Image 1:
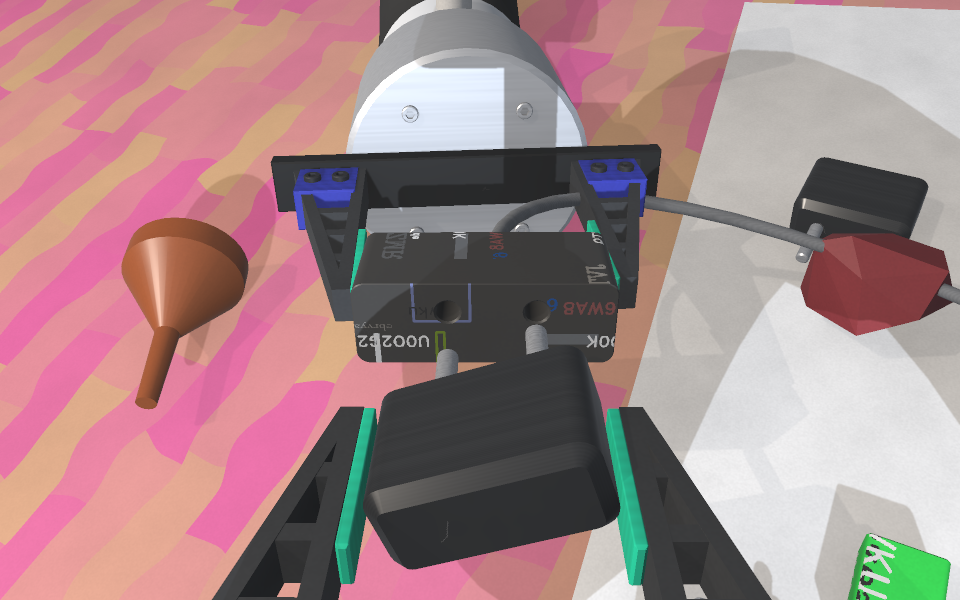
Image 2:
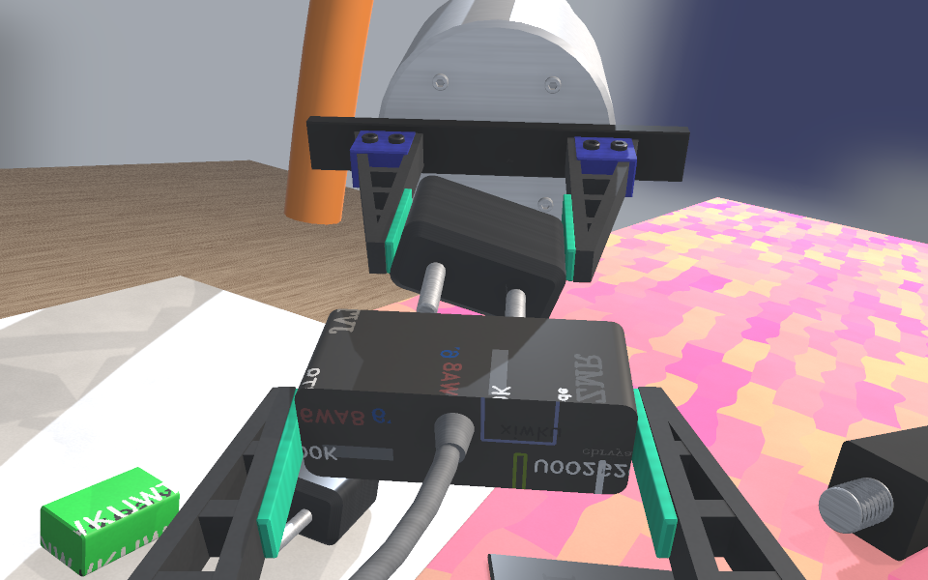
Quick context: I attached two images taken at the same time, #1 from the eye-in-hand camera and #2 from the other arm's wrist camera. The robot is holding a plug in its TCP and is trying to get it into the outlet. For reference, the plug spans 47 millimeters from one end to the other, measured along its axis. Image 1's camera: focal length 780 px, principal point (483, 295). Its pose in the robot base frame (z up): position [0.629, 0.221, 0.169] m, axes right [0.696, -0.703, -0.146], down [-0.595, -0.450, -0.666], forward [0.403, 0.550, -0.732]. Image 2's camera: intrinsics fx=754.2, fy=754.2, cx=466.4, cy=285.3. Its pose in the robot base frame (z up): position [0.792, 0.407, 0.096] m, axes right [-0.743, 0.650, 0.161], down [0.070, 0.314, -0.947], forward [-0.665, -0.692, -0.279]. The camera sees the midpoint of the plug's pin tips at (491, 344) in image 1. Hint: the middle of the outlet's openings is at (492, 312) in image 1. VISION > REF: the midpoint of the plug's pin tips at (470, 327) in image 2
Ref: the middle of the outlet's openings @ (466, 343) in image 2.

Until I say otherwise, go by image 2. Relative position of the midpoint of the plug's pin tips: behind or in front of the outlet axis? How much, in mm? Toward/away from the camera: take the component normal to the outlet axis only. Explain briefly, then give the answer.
Image 2: tip at (470, 327), outlet at (466, 343)
Image 1: tip at (491, 344), outlet at (492, 312)
Let g be the gap along the axis, d the offset away from image 2's camera, and s the offset to the right in image 2
s ≈ 0.4 mm
In image 2 it looks 3.4 mm out along the axis: 0.6 g - 0.8 d = 3.4
In image 1 it looks 6.6 mm out along the axis: 0.54 g + 0.84 d + 0.09 s = 6.6
Solving: g = 8.7 mm, d = 2.2 mm
Final answer: behind, 2.2 mm

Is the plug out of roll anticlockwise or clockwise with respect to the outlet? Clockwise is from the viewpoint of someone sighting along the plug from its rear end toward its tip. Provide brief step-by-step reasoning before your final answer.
Across its tip, its midline runs from (416, 310) to (523, 344)
Matched to the outlet, that would run from (414, 324) to (526, 330)
So it's rolled about 18° anticlockwise
Final answer: anticlockwise

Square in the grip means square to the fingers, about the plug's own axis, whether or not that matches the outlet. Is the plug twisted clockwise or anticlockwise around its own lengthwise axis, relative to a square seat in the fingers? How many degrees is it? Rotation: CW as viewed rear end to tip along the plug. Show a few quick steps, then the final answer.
Across its tip, its midline runs from (416, 310) to (523, 344)
Square in the fingers, that would run from (414, 324) to (526, 330)
So it's rolled about 18° anticlockwise
Final answer: anticlockwise, 18 degrees

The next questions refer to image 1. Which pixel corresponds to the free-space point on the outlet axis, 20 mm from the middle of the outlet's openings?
(492, 368)

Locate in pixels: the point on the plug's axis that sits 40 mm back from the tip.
(491, 487)

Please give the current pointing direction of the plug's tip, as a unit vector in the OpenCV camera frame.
[0.01, -0.52, 0.85]

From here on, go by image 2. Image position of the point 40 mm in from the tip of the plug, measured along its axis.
(482, 235)

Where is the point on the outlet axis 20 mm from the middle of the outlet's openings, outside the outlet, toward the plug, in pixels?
(473, 288)

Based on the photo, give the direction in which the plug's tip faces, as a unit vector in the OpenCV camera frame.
[-0.08, 0.53, -0.85]

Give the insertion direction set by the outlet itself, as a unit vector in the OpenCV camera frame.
[-0.08, 0.53, -0.85]

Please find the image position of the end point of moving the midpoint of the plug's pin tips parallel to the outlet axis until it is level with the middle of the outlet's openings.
(466, 353)

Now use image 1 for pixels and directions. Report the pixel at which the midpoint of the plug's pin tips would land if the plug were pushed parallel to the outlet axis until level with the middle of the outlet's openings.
(491, 320)
